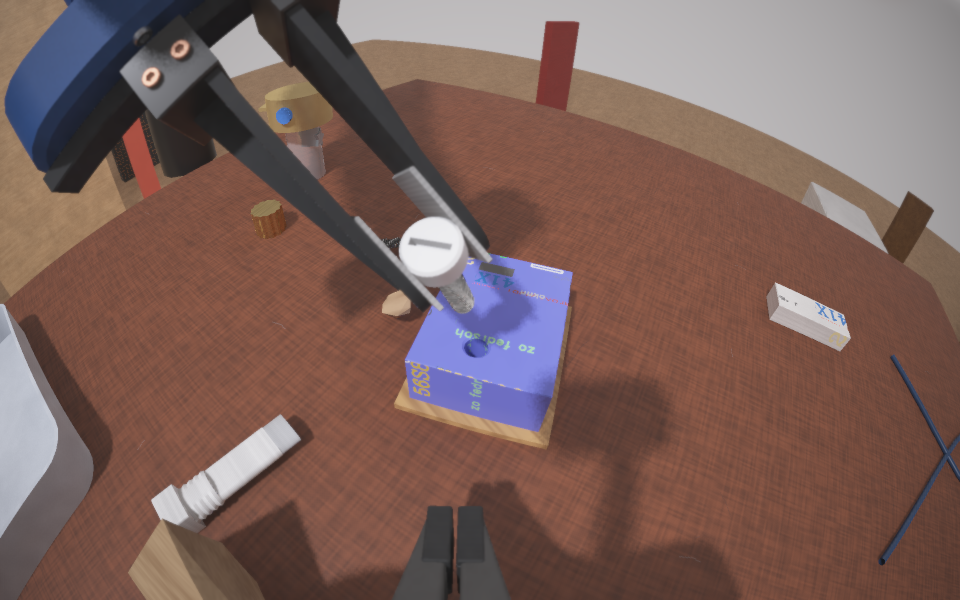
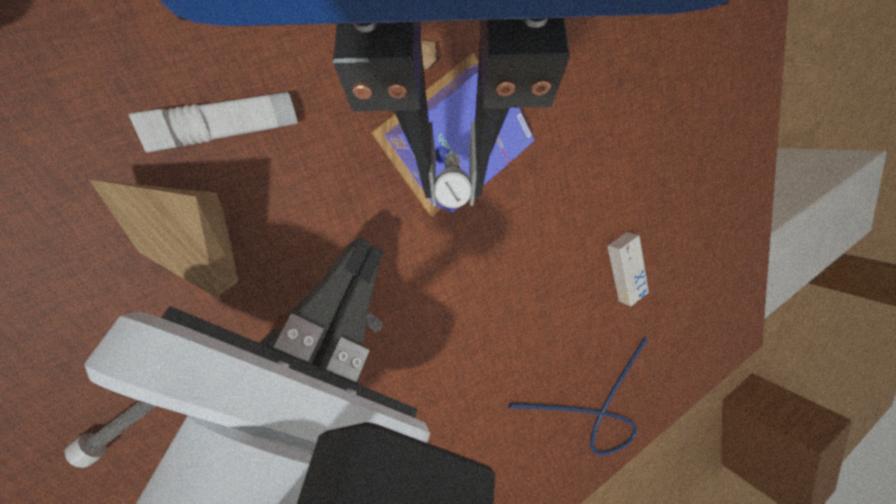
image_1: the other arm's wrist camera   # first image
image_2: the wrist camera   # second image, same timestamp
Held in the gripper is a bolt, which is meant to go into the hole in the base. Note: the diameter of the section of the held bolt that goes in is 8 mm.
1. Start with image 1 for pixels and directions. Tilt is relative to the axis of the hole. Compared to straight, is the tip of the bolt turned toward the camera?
No
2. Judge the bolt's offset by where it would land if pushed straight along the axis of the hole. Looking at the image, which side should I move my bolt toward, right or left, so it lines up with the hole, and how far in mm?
Right, 5.9 mm
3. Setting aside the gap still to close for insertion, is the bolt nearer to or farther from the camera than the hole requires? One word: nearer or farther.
nearer
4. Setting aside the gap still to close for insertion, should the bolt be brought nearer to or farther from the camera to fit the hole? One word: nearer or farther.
farther
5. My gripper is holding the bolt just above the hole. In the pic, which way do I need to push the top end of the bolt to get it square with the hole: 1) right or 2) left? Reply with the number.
1
